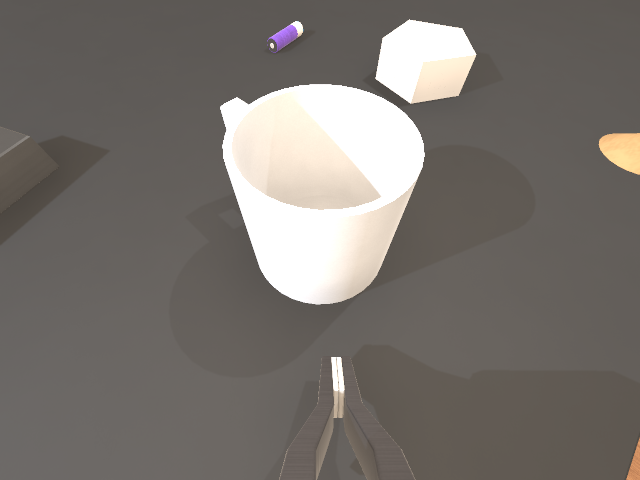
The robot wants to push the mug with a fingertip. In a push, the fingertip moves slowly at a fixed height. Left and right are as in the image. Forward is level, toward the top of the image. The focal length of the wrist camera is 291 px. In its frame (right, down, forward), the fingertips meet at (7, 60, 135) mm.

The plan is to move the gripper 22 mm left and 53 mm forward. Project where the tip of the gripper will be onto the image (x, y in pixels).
(294, 268)

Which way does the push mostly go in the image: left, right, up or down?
up

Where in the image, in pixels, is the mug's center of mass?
(313, 204)

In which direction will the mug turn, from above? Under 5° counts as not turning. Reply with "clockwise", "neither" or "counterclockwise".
clockwise
